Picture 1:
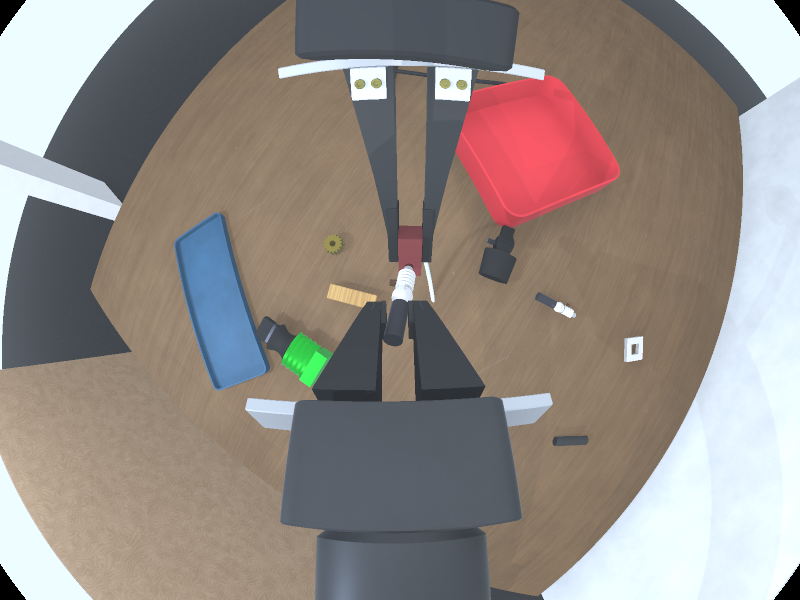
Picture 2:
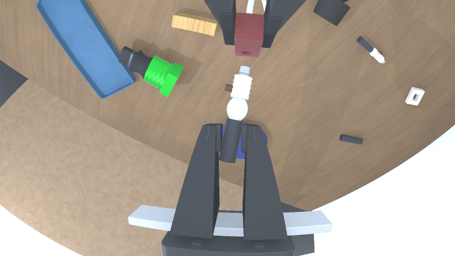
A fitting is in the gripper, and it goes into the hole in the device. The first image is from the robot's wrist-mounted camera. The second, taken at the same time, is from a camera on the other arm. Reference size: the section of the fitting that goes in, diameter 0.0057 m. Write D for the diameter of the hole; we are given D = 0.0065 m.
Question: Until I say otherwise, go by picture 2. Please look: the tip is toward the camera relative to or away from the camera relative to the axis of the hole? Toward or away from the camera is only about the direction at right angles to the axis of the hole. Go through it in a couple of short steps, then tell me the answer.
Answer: Picture 2: tip at (245, 67), hole at (246, 53)
Picture 1: tip at (408, 269), hole at (409, 267)
Let g be the gap along the axis, d the offset away from picture 2's camera, and s the offset to the right in picture 2
s ≈ -0.1 mm
In picture 2 it looks 8.2 mm out along the axis: 0.95 g + 0.31 d = 8.2
In picture 1 it looks 1.0 mm out along the axis: 0.64 g + 0.77 d - 0.03 s = 1.0
Solving: g = 11.3 mm, d = -8.1 mm
Final answer: Toward
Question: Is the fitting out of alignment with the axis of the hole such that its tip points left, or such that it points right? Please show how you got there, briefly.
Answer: Tip at (245, 67)
50 mm back along its center line: (228, 153)
If it were straight, that would be at (238, 155)
The difference has a component of 10.0 px left
At about 1.77 px/mm, that's 10.0 / 1.77 = 5.6 mm
Its rear end leans asin(5.6 / 50) = 6° that way, so its tip points right
Final answer: Right
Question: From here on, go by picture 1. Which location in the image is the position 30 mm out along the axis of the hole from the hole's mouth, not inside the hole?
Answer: (407, 300)
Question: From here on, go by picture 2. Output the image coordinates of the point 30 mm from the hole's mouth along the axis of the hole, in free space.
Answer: (243, 101)
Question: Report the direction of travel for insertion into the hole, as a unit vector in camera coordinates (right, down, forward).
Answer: [0.08, -1.00, -0.06]
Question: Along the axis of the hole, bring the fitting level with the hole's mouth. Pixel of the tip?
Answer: (246, 48)
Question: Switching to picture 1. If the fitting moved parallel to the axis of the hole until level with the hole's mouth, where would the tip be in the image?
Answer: (408, 257)
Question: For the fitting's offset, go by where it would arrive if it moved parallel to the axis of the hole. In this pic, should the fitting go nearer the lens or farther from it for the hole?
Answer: Farther
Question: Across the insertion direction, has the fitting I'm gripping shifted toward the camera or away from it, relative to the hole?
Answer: It has shifted toward the camera.
